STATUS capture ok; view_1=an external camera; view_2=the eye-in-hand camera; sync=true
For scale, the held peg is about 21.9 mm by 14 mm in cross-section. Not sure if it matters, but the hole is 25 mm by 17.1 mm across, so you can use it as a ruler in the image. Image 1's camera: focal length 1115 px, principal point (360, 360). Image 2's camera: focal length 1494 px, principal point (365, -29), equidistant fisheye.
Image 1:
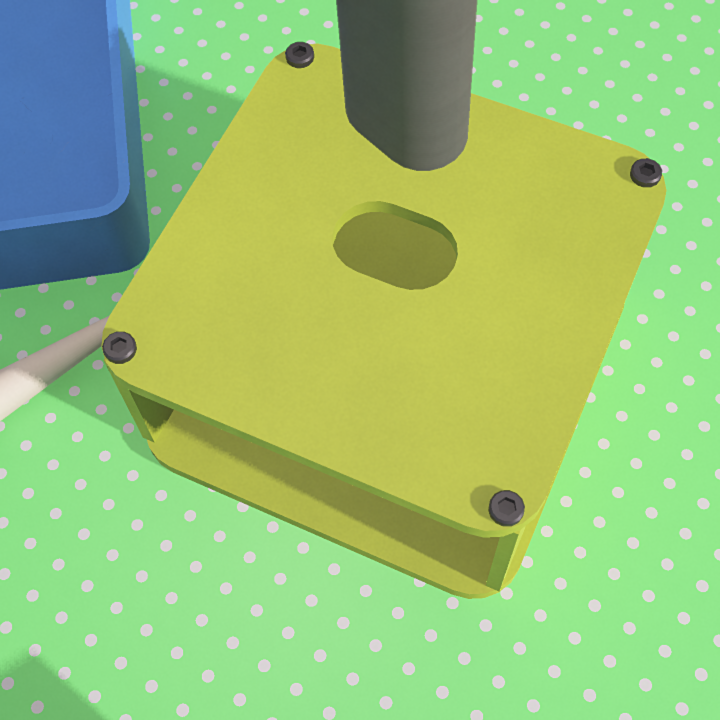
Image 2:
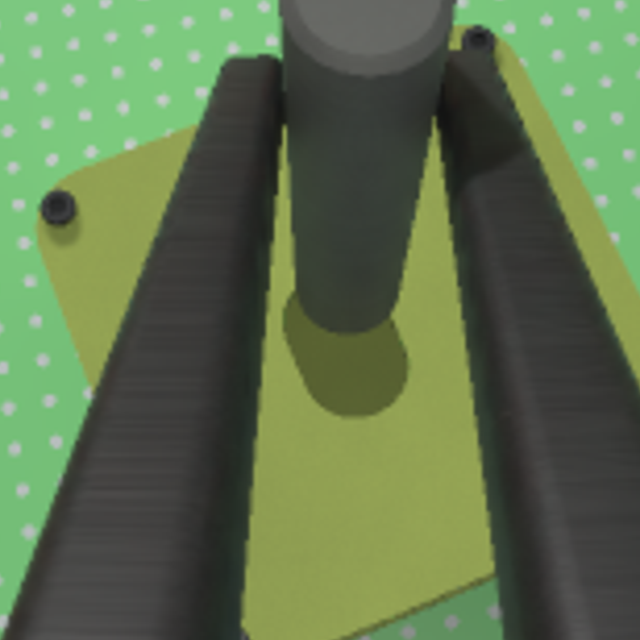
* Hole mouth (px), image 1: (394, 244)
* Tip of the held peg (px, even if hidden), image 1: (406, 125)
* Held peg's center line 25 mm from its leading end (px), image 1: (405, 14)
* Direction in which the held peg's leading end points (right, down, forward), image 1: [0.04, 0.44, 0.90]
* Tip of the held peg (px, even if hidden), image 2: (346, 258)
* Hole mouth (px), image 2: (345, 343)
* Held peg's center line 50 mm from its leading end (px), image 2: (355, 127)
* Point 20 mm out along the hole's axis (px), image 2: (344, 313)
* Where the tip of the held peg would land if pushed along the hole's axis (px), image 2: (348, 326)
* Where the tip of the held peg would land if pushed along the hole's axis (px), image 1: (403, 255)
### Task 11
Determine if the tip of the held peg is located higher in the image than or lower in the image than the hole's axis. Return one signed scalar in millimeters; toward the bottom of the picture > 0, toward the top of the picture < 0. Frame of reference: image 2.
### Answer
-2.9
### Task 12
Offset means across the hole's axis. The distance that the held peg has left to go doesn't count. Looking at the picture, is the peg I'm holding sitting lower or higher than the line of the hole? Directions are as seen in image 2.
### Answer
higher
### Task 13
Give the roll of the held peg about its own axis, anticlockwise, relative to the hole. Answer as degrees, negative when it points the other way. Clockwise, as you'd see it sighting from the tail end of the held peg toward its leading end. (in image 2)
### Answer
-22.1
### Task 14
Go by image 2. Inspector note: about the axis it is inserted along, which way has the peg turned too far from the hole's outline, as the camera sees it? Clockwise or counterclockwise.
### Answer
clockwise
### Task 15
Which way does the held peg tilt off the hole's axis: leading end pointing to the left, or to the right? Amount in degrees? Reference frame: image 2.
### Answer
Left, 1.4 degrees
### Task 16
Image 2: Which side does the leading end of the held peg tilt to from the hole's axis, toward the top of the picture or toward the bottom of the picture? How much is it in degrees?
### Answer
Up, 0.3 degrees
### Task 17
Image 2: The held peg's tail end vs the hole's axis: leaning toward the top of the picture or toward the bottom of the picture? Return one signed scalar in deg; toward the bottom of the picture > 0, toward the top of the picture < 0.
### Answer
0.3
